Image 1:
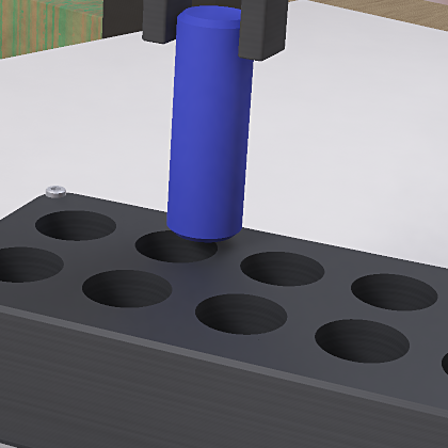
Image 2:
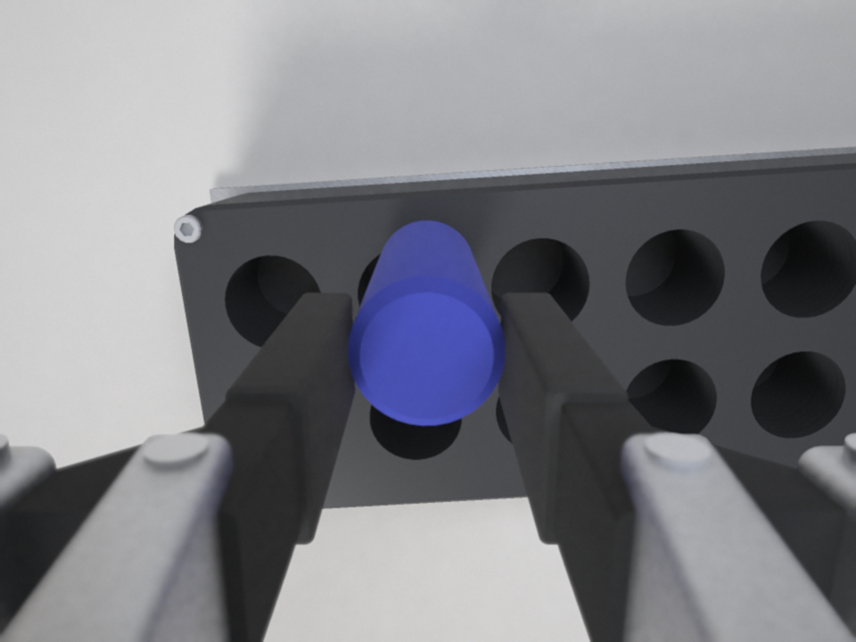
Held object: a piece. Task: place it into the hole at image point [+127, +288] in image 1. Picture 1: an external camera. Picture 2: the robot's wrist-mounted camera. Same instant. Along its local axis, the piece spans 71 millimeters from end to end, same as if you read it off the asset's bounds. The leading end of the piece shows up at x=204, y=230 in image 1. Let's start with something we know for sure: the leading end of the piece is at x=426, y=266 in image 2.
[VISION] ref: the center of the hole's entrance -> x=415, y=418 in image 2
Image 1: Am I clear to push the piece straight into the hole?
Not yet. Move the piece 22.3 mm left and 37.7 mm to the near side. Then slide it straight in.
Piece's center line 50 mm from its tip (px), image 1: x=213, y=78
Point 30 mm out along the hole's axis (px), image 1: x=131, y=190
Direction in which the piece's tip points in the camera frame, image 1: [-0.07, 0.96, 0.28]
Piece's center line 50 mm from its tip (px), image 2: x=426, y=319
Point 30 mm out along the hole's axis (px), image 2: x=413, y=471
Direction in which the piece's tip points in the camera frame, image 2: [0.00, -0.27, 0.96]
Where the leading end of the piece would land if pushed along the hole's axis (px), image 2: x=426, y=263
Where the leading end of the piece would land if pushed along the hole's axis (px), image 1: x=203, y=241
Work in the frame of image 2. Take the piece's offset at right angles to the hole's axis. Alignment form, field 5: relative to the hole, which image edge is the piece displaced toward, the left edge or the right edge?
Right edge
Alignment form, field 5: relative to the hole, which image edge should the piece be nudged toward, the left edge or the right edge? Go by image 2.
Left edge
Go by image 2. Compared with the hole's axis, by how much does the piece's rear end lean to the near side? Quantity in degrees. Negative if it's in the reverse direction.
0
